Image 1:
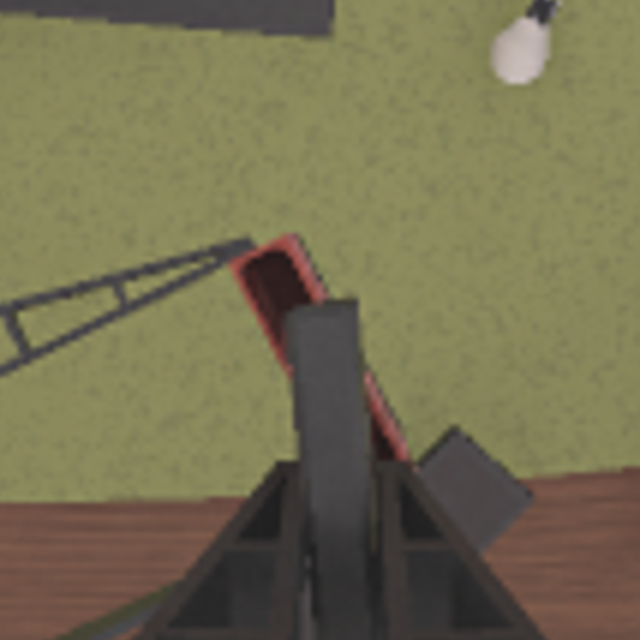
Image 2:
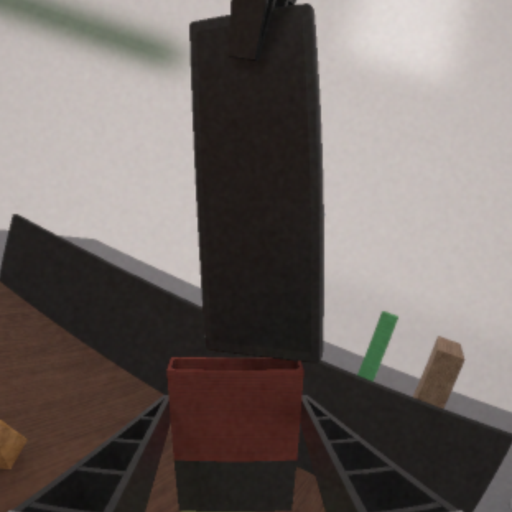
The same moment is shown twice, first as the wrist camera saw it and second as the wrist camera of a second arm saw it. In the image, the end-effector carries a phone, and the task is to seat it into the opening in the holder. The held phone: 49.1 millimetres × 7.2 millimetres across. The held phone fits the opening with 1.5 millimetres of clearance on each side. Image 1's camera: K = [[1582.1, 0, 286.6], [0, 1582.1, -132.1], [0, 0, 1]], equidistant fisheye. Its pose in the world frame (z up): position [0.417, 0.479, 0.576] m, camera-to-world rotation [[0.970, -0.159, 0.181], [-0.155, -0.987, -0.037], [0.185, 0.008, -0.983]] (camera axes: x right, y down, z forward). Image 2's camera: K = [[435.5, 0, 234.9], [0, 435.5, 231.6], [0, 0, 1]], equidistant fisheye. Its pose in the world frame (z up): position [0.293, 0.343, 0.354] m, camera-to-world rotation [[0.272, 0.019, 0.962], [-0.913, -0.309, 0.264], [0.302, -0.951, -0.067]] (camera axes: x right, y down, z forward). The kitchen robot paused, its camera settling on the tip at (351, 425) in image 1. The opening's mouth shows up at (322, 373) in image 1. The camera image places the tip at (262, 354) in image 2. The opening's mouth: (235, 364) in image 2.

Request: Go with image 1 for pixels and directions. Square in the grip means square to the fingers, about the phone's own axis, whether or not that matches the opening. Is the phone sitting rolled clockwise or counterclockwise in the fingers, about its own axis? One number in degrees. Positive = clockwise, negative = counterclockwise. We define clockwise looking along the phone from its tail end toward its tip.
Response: -5.7
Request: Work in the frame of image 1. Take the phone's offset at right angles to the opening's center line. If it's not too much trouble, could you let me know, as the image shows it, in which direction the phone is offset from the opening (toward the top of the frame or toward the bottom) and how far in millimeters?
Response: Toward the bottom of the frame, 9.6 mm
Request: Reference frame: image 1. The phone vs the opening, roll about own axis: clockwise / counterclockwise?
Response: clockwise
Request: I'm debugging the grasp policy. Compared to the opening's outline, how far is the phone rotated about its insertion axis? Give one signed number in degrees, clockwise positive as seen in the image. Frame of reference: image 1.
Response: 22.2°
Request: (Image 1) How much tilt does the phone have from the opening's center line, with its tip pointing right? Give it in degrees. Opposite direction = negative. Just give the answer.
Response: +0.8
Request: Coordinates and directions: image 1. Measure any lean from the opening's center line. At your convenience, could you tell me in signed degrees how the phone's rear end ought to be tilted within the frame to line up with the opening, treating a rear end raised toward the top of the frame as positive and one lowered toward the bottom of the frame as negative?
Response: -2.2°
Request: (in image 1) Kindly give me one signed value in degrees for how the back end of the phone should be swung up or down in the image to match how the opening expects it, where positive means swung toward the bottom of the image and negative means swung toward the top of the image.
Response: +2.2°
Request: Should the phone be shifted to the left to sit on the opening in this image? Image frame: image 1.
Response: Yes
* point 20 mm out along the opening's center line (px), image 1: (320, 383)
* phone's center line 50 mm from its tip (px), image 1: (348, 452)
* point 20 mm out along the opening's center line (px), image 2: (235, 319)
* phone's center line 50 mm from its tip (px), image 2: (259, 233)
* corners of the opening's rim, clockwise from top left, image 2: (173, 358), (297, 358), (300, 369), (170, 369)
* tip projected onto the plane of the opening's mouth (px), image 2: (262, 363)
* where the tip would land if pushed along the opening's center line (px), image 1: (351, 422)
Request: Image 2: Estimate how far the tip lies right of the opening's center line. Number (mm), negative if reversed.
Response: +11.0
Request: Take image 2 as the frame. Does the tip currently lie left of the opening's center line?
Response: no
